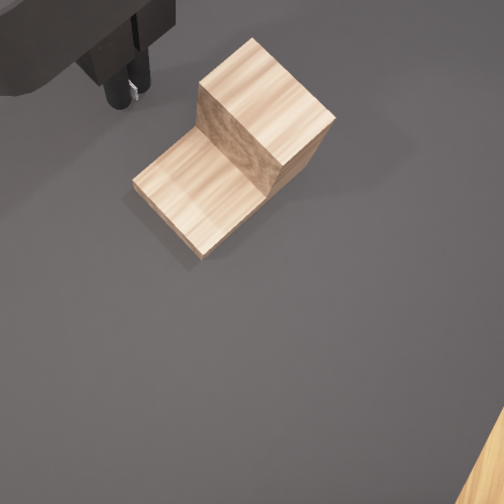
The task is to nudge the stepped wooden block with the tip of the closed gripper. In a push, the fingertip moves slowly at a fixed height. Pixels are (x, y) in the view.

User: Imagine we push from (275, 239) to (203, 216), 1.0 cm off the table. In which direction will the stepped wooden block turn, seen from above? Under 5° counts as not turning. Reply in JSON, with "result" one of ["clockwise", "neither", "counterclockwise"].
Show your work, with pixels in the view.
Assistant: In the view, it goes mostly left.
The center of mass is at (242, 144). Projected to the push's height, it's at (239, 156).
The push's line passes below the center of mass.
Pushing left, below the center of mass, turns it clockwise.
Answer: {"result": "clockwise"}
